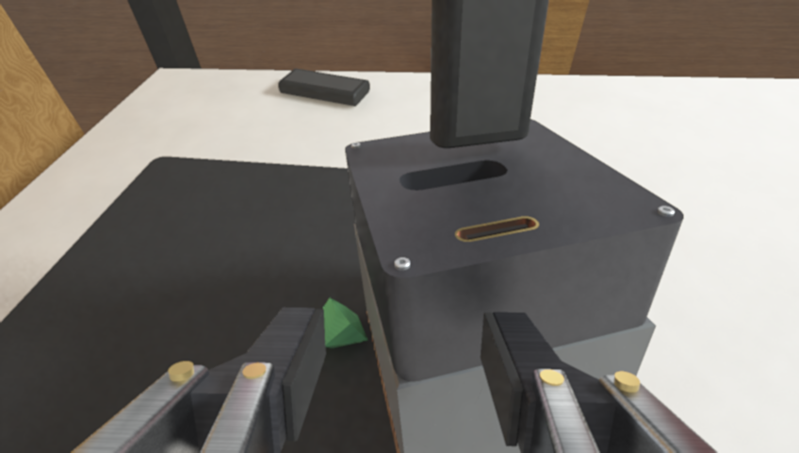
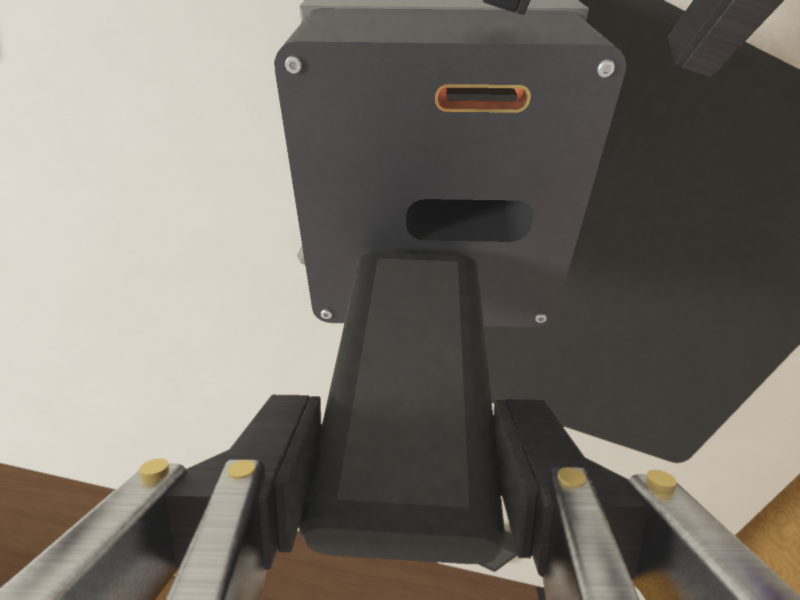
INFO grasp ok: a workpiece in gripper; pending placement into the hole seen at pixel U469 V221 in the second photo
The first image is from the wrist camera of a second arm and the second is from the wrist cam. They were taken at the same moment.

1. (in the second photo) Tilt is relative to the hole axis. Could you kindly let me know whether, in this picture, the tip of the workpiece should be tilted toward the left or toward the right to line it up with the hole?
The tip should be tilted toward the left.
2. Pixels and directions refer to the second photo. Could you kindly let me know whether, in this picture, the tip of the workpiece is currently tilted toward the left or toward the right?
The tip is tilted toward the right.
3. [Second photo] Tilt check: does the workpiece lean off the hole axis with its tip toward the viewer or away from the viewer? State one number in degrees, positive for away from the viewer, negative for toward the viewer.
0.9
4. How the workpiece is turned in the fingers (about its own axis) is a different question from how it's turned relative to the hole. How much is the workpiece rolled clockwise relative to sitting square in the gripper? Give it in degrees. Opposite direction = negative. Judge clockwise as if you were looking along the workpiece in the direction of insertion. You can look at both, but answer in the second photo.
0.0
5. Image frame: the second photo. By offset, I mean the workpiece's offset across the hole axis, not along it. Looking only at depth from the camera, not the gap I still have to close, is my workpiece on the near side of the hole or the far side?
It's on the far side.
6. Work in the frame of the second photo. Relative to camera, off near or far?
Far
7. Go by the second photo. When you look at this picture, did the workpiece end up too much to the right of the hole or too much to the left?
left
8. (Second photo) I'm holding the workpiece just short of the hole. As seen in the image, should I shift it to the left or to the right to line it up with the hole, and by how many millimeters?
To the right, 18.2 mm
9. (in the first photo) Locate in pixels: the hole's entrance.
[453, 174]
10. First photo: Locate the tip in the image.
[478, 138]
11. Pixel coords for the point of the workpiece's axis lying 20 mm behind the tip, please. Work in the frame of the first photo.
[483, 89]
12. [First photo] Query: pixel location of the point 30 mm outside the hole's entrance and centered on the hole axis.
[454, 94]
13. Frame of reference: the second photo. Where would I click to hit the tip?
[417, 269]
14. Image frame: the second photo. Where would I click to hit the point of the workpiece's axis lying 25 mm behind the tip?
[414, 319]
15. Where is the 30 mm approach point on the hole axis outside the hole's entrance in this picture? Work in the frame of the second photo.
[477, 277]
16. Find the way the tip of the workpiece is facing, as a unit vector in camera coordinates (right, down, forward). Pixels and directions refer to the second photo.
[0.06, -0.64, 0.76]
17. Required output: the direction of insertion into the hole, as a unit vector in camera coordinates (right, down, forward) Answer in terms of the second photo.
[0.02, -0.65, 0.76]
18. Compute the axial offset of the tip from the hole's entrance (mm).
6.0
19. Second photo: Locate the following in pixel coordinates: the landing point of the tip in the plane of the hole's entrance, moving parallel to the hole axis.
[417, 259]
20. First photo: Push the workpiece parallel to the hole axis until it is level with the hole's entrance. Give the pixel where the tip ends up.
[478, 152]
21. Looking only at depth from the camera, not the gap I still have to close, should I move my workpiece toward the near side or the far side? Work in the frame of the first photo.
Toward the near side.
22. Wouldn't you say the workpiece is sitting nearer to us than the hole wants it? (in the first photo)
No
